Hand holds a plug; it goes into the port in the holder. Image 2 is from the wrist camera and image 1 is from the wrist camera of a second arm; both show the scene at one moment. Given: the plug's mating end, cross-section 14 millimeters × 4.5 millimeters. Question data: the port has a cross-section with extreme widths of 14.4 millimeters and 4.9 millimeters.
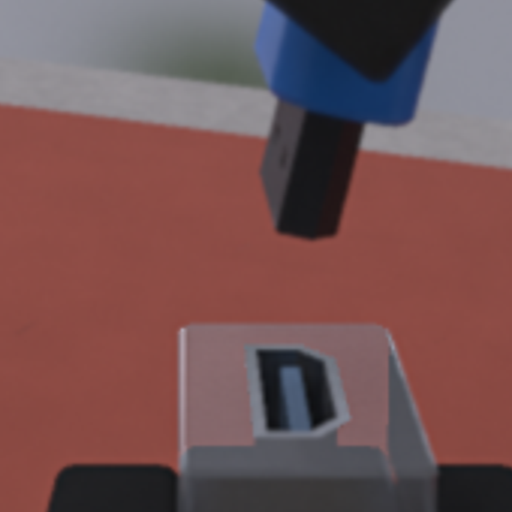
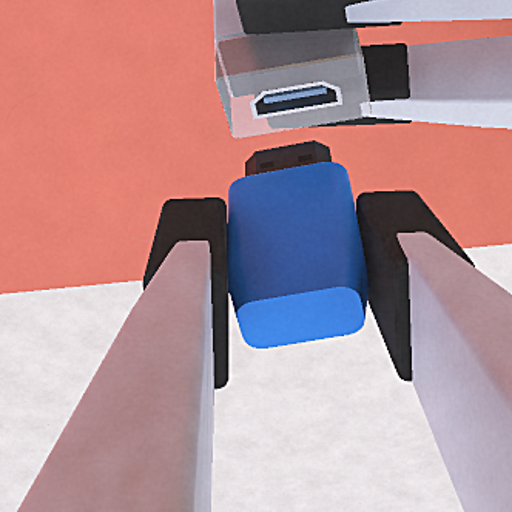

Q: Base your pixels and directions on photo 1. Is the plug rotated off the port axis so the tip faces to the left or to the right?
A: left
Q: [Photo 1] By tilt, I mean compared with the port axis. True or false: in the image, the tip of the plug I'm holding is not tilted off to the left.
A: False
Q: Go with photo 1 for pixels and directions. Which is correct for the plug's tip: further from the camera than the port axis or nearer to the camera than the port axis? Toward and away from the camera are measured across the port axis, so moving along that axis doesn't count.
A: further
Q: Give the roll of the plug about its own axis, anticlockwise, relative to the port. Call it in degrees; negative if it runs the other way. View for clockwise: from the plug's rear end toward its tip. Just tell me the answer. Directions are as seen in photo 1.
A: 2
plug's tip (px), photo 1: [296, 209]
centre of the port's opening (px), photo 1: [295, 388]
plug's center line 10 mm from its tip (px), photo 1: [331, 74]
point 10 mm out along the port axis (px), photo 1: [297, 251]
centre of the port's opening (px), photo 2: [295, 99]
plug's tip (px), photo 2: [287, 155]
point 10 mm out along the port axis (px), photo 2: [301, 143]
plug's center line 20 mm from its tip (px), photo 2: [294, 244]
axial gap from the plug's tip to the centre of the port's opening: 12 mm
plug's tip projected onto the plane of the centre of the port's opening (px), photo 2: [281, 101]
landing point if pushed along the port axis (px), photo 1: [294, 374]
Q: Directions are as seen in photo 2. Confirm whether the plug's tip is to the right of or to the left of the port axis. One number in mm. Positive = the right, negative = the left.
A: -3
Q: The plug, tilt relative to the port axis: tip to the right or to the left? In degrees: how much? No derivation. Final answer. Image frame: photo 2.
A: right, 1 deg
